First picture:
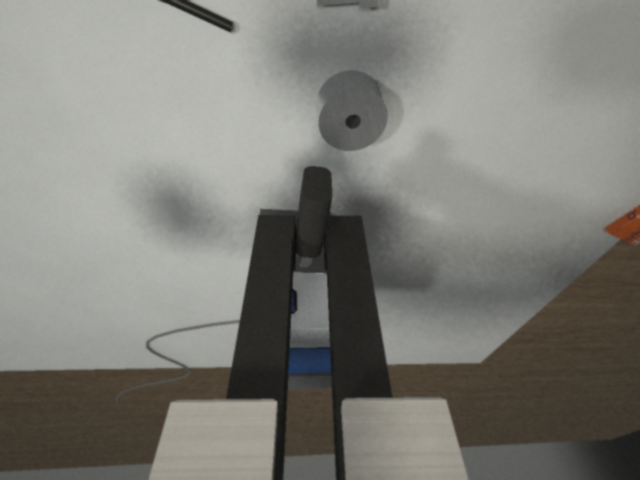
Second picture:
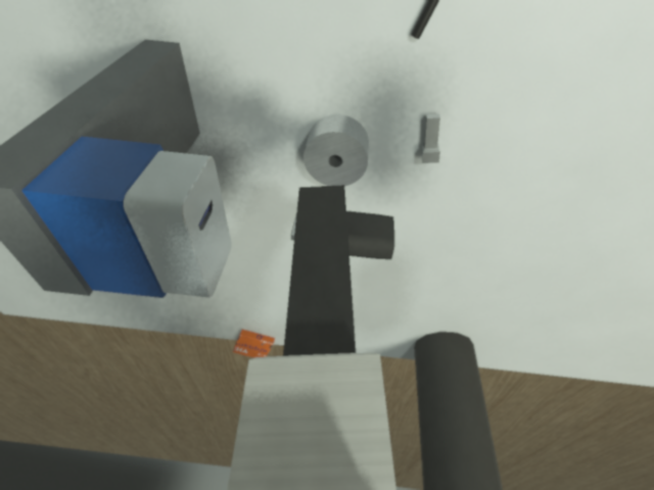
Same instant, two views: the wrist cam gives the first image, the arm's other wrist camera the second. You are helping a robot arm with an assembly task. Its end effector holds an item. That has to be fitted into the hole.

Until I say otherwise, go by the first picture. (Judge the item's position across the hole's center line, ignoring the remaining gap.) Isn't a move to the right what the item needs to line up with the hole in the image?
No
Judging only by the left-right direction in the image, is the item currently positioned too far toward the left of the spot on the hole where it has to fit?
No
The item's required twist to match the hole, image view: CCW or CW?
CCW
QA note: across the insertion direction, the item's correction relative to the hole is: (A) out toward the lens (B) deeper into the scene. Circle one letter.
A
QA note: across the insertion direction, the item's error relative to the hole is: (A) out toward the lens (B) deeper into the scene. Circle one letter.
B
